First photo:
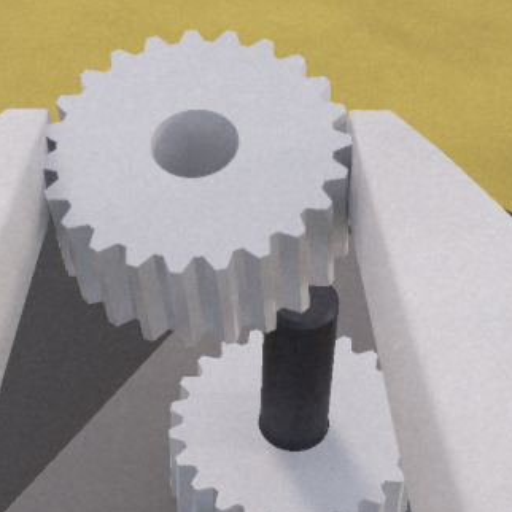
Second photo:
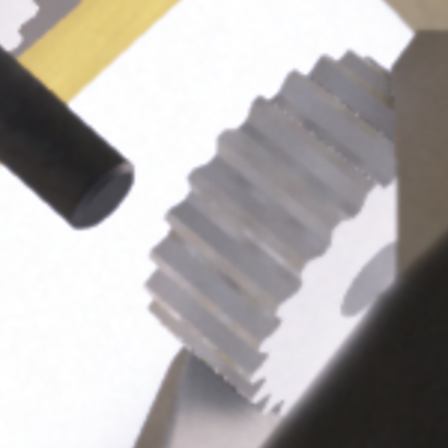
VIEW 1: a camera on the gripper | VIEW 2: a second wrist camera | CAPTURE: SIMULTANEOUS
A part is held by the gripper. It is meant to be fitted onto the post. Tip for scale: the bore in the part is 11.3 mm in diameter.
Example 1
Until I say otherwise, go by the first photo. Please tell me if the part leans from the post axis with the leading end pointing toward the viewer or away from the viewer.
away
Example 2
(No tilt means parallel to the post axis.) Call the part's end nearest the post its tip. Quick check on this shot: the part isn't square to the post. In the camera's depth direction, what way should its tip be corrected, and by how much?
Toward the camera, 8°
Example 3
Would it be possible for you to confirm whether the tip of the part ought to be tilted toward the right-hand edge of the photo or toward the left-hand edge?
It ought to be tilted toward the left-hand edge.
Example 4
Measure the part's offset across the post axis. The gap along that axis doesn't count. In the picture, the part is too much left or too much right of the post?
Too much left
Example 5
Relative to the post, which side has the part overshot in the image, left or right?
Left
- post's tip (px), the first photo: (302, 297)
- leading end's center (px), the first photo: (205, 222)
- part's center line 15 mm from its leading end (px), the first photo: (195, 151)
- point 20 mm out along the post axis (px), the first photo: (308, 199)
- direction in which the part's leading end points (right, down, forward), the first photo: [0.04, 0.59, 0.80]
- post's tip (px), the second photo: (108, 201)
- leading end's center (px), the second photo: (267, 192)
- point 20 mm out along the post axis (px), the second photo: (230, 309)
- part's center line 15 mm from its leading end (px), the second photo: (362, 269)
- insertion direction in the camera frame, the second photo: [-0.75, -0.65, 0.14]
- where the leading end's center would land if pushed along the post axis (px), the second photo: (174, 111)
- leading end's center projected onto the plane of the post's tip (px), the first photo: (206, 294)
